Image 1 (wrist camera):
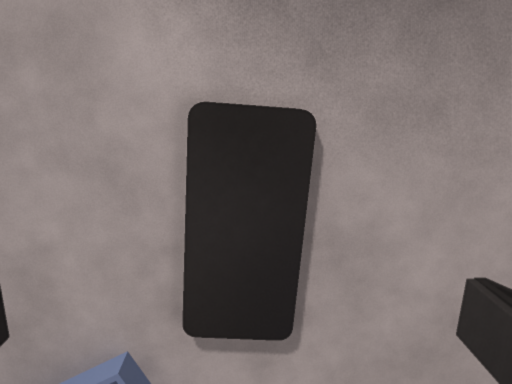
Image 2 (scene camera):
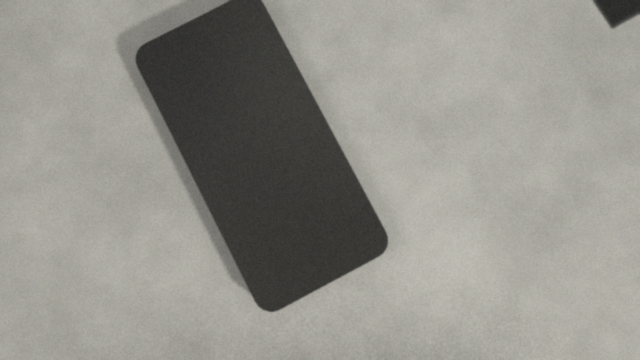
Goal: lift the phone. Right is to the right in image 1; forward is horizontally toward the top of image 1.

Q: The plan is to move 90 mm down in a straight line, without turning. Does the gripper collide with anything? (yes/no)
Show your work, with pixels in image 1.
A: Path of the gripper's tip: (238, 306) to (240, 199)
Height above the table: 143 mm to 52 mm
Nothing is in the way.
Answer: no
